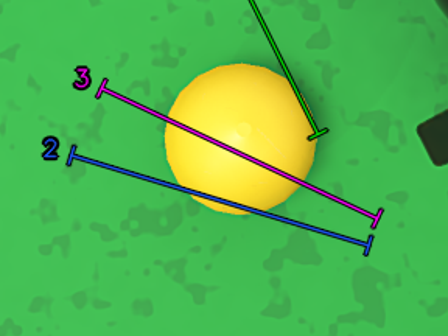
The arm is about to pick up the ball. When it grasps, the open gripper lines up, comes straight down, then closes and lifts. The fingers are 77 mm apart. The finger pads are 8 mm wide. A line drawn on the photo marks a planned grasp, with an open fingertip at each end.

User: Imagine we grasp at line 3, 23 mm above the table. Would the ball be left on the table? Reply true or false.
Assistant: false
